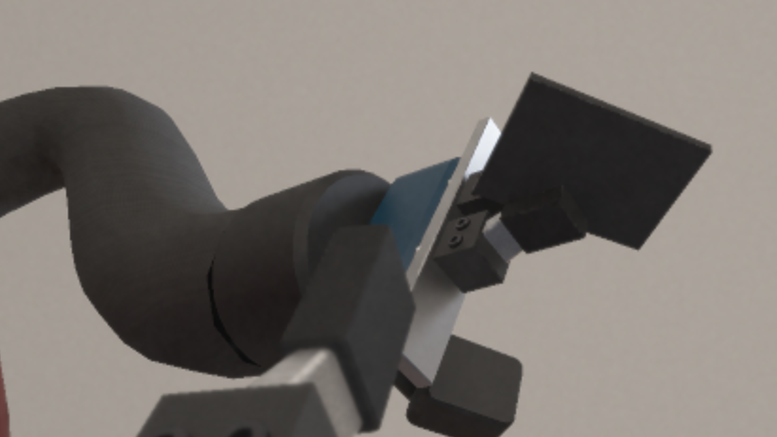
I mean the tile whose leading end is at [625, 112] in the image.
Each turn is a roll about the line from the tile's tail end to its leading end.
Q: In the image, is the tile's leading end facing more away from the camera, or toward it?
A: Toward
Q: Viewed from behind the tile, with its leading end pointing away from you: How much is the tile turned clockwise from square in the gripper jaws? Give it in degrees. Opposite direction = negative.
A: 6
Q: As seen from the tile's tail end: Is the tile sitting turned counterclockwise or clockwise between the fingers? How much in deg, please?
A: Clockwise, 6°
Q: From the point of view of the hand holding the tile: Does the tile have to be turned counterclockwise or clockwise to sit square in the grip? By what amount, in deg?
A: Counterclockwise, 6°
